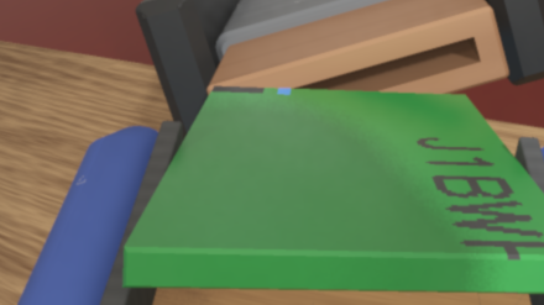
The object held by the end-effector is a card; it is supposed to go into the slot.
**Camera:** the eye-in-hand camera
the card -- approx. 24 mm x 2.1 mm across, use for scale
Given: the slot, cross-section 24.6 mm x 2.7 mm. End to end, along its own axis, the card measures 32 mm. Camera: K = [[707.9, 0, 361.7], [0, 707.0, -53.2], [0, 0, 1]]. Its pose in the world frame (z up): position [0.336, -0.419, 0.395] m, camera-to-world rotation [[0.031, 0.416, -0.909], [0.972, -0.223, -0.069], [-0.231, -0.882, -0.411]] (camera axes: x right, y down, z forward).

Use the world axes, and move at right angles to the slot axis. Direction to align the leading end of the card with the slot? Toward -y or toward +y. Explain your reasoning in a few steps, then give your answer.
Move to the right ≈ 1.9 mm, along [-0.02, 0.98, -0.20]
Move away from the viewer ≈ -0.5 mm, along [0.26, -0.19, -0.95]
y: 1.9 × 0.98 + -0.5 × -0.19 = 2.0 mm
So: +y
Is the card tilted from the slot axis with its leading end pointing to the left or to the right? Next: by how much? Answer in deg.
Left, 2 deg
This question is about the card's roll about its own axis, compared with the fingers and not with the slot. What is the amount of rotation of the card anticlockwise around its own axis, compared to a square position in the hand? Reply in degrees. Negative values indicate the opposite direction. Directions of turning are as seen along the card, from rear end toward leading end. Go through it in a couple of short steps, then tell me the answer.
Across its leading end, its midline runs from (214, 96) to (464, 104)
Square in the fingers, that would run from (214, 95) to (464, 105)
So it's rolled about 0°
So: 0
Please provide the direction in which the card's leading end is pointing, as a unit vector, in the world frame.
[-0.93, -0.12, -0.34]
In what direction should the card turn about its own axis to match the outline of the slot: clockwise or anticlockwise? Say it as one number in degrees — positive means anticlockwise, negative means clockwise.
19
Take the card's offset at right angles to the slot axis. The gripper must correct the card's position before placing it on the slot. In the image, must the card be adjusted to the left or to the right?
To the right
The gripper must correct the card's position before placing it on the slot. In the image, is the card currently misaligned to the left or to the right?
To the left
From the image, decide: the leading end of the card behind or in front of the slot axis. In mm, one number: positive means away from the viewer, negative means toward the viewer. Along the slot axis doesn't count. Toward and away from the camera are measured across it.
0.5
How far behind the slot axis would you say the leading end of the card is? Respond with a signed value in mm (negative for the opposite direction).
0.5
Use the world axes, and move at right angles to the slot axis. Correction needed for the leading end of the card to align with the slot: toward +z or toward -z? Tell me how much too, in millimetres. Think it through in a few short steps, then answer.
Move to the right ≈ 1.9 mm, along [-0.02, 0.98, -0.20]
Move away from the viewer ≈ -0.5 mm, along [0.26, -0.19, -0.95]
z: 1.9 × -0.2 + -0.5 × -0.95 = 0.1 mm
So: +z, 0.1 mm
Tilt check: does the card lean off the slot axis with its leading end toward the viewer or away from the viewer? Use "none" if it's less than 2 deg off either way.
Away
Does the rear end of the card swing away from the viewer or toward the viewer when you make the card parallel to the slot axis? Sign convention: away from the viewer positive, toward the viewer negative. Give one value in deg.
6
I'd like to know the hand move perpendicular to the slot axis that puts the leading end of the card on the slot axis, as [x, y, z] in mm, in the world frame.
[-0.2, 1.9, 0.1]
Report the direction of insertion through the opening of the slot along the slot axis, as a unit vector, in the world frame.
[-0.96, -0.07, -0.25]
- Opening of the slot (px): (359, 83)
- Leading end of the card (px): (340, 100)
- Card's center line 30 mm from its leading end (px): (360, 253)
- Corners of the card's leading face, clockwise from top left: (214, 85), (464, 94), (463, 115), (213, 107)
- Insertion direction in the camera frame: [-0.04, -0.16, 0.99]
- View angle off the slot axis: 20 deg
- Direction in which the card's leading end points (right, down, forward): [-0.07, -0.06, 1.00]
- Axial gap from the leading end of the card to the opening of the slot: 3.0 mm
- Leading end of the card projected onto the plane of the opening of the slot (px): (340, 89)
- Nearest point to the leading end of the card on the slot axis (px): (360, 94)
